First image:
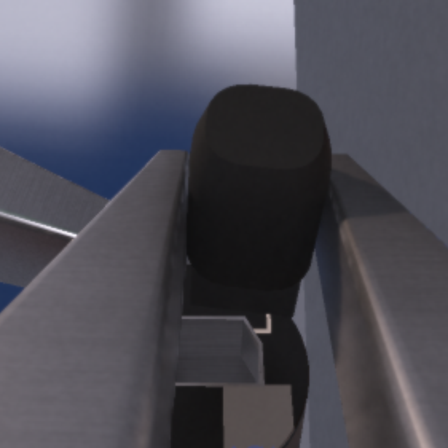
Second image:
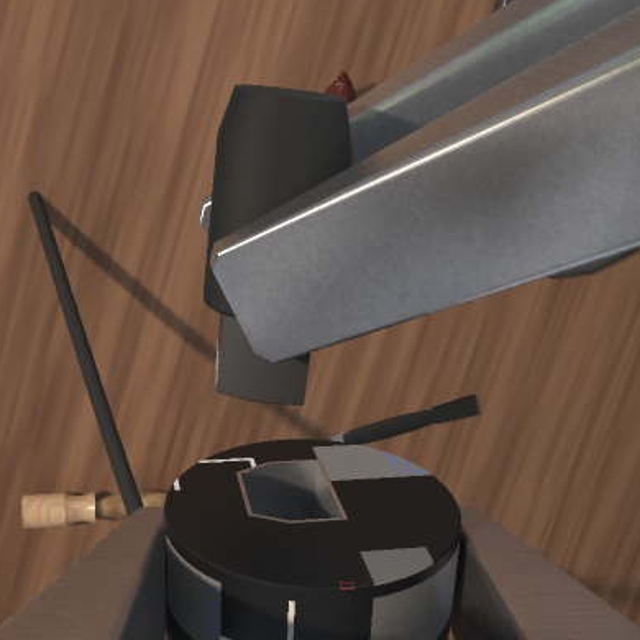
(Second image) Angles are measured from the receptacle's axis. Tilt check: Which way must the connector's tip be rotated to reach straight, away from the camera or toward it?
The tip must be rotated 2° away from the camera.

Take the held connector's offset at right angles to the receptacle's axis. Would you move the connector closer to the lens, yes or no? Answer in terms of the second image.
Yes

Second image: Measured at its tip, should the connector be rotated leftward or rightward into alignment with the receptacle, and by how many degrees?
Rightward, 5°

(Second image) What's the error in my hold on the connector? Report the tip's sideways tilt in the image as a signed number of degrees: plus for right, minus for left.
-5°

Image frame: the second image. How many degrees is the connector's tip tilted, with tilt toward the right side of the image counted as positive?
-5°

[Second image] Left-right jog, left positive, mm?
-4.6 mm

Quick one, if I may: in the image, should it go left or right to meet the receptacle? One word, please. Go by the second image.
right

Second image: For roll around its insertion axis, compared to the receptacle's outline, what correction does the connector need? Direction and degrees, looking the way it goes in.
Counterclockwise 6°

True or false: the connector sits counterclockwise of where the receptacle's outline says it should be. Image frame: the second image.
False.

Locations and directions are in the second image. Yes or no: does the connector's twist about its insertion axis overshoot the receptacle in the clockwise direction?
Yes
